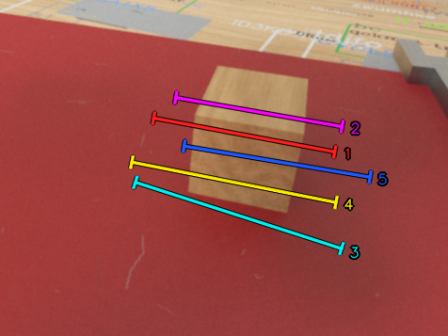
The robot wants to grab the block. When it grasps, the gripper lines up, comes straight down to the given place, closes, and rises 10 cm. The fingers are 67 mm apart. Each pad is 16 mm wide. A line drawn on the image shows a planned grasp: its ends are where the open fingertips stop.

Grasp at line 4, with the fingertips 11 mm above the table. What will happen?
It's held firmly, and lifts cleanly.
